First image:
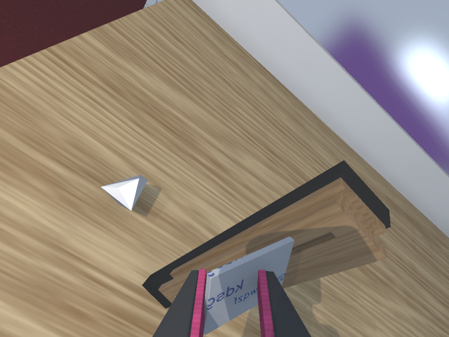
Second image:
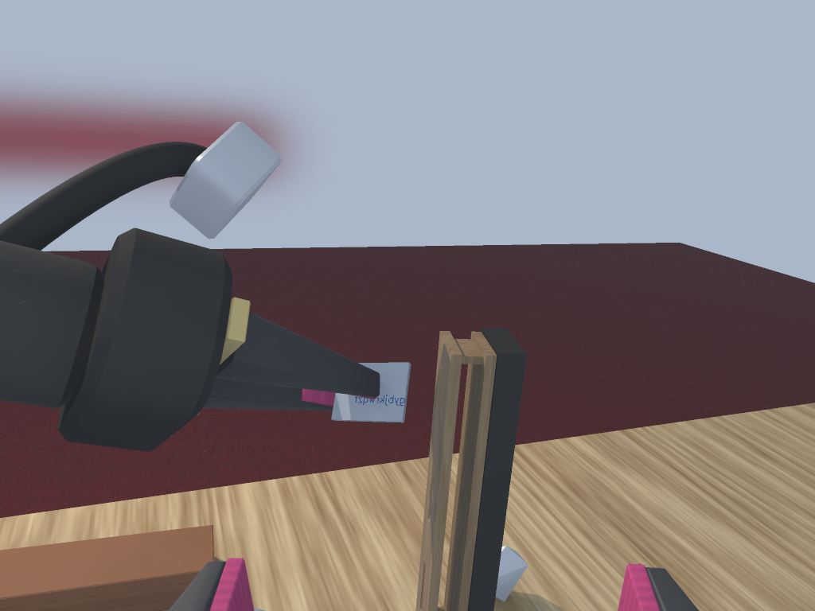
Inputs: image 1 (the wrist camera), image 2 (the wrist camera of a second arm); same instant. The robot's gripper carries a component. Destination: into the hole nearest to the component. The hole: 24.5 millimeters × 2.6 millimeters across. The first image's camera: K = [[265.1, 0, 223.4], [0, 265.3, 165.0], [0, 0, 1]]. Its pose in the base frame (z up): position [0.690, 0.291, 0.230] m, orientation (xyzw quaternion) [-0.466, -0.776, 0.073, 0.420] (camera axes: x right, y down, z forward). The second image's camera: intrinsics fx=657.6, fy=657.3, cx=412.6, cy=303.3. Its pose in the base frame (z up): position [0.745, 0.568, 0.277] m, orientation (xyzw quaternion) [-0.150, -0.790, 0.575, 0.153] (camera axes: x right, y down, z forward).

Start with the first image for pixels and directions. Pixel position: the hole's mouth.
(305, 246)
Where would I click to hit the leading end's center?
(285, 265)
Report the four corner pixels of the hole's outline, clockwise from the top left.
(280, 253), (330, 233), (335, 238), (284, 258)
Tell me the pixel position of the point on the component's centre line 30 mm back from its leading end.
(211, 302)
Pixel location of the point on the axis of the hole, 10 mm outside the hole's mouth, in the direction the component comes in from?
(300, 267)
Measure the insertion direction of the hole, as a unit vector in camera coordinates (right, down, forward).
[0.43, -0.47, 0.77]
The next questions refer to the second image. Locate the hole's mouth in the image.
(439, 391)
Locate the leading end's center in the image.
(406, 392)
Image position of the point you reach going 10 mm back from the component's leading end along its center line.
(384, 391)
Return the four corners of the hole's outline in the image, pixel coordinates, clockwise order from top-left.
(441, 361), (443, 364), (437, 421), (436, 418)
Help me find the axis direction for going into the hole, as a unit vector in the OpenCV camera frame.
[0.99, 0.03, 0.14]
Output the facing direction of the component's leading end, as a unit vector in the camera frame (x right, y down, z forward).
[0.92, -0.05, -0.40]
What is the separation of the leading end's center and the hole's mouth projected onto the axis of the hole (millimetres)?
12.4 mm
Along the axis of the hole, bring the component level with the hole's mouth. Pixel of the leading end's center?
(437, 392)
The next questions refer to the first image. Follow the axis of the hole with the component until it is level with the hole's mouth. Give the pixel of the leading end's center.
(293, 240)
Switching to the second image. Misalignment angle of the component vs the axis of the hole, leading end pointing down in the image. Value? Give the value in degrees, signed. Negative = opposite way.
0
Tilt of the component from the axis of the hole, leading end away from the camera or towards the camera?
Towards
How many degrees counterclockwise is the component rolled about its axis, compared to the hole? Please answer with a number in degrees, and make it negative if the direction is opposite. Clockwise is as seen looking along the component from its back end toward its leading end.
40
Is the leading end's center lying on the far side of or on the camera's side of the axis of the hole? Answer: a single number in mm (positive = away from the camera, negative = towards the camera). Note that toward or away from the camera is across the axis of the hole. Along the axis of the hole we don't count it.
5.0
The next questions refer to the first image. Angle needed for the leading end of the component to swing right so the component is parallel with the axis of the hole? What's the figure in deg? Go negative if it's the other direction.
-31
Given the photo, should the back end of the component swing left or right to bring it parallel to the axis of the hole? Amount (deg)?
Right, 31°
